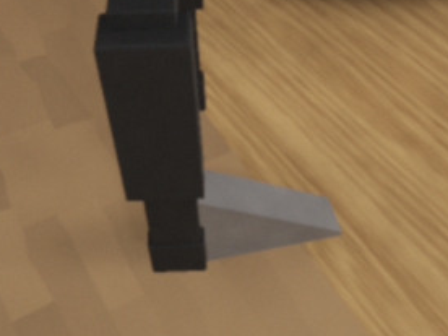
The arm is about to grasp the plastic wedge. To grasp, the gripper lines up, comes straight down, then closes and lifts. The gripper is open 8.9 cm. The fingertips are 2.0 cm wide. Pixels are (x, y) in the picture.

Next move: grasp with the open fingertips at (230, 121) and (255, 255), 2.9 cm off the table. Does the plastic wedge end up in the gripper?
Yes.
